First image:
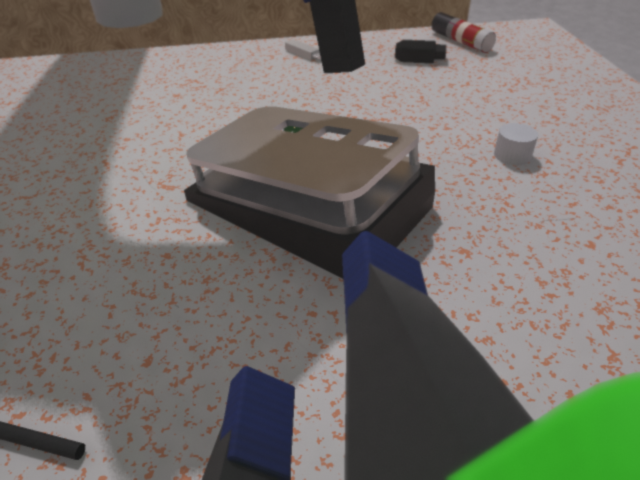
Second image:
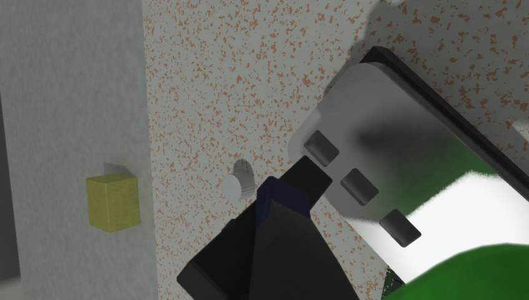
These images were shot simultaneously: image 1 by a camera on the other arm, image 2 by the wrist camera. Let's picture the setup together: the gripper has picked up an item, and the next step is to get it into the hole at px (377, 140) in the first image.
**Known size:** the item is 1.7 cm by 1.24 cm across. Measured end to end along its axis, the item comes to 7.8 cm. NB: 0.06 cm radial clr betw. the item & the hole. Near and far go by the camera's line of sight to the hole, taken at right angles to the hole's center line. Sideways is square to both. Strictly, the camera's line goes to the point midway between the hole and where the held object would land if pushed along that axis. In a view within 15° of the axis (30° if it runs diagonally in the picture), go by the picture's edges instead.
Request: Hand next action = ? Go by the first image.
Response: Tilt the item's tail end 3° right and 7° to the near side, pivoting on its tip. Move the item 12.1 mm right and 1.4 mm to the near side. Then guide it straight in.
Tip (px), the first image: [344, 69]
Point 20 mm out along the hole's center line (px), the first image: [374, 103]
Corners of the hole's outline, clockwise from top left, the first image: [355, 143], [369, 132], [400, 137], [386, 149]
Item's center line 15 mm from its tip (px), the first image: [338, 36]
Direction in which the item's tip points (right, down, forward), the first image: [0.21, 0.86, 0.47]
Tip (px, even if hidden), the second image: [311, 175]
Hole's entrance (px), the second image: [321, 148]
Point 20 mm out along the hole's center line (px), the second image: [305, 157]
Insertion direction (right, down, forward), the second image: [0.53, -0.23, 0.81]
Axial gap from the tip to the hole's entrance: 37.9 mm
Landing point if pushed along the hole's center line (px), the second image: [341, 155]
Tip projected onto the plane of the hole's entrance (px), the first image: [353, 142]
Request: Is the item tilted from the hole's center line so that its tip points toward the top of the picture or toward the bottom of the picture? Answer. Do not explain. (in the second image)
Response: Up
